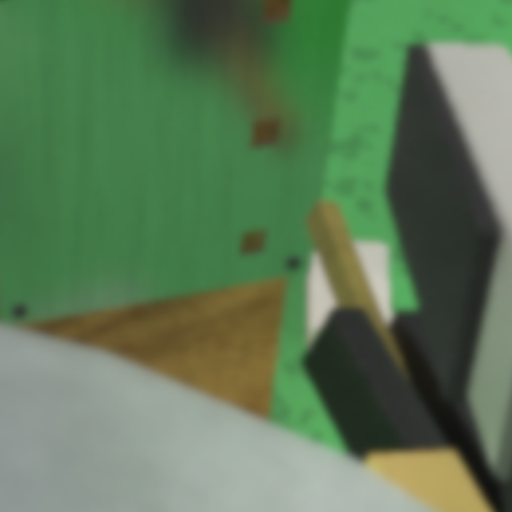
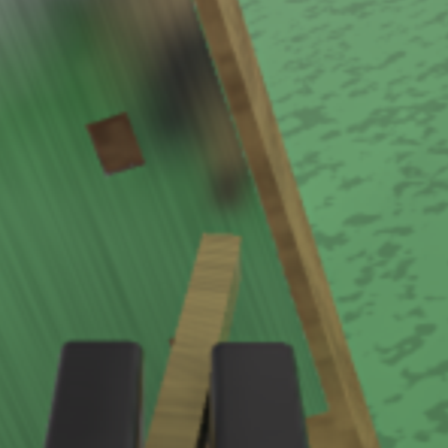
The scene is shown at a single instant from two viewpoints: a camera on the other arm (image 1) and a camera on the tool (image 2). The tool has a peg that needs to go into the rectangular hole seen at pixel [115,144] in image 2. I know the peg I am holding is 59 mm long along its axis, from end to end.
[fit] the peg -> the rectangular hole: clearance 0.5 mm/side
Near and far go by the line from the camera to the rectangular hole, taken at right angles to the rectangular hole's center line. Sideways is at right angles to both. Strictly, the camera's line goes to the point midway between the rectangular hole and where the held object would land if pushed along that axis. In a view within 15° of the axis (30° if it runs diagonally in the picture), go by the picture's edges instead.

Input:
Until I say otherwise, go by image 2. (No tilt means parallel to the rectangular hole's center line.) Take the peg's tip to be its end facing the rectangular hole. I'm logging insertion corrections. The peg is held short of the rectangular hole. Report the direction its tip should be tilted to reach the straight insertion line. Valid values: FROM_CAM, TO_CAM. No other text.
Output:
FROM_CAM
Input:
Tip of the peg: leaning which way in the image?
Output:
Right
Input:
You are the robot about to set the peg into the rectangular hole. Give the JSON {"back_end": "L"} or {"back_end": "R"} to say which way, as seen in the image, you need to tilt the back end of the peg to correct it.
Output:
{"back_end": "R"}
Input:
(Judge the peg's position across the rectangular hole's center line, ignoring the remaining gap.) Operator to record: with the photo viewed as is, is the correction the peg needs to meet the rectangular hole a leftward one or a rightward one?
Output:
Leftward
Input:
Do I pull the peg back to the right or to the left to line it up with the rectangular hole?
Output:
left
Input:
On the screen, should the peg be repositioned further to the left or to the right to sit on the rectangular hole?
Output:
It should be repositioned further to the left.
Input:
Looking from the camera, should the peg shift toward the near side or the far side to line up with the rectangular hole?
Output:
Near side
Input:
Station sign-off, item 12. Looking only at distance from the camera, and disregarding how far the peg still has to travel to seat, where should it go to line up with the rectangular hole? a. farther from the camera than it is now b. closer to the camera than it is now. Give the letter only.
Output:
b
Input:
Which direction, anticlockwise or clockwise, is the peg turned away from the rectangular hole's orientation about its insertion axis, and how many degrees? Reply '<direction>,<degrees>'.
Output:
clockwise,19
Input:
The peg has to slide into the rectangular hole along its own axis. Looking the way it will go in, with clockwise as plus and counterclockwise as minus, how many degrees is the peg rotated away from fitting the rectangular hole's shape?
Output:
+19°
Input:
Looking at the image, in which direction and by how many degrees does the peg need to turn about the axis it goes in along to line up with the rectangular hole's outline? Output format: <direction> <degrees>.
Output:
counterclockwise 19
